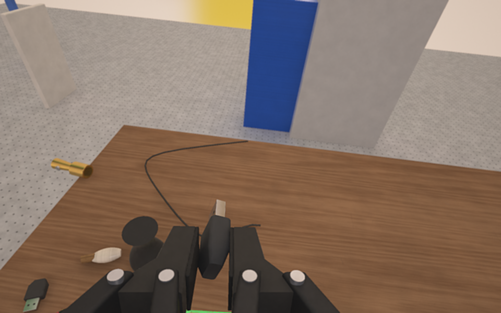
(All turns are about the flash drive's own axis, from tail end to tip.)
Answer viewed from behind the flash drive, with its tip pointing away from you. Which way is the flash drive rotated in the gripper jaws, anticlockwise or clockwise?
Clockwise
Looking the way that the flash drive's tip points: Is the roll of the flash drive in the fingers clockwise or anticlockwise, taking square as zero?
Clockwise
